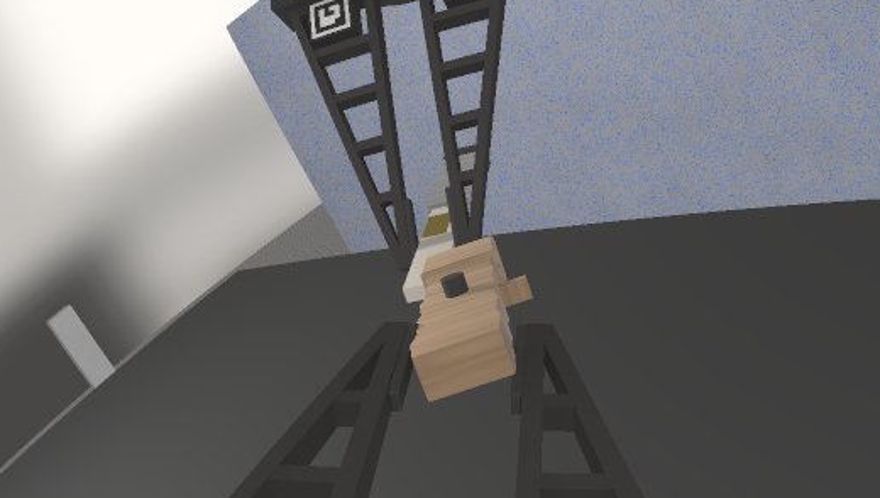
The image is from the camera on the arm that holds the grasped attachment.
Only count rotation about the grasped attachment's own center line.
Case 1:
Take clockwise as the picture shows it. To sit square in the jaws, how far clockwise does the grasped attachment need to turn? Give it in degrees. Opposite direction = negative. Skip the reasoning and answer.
+18.0
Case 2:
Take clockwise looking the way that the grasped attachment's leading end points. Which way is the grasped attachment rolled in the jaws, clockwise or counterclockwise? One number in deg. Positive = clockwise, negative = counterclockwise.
-18.0
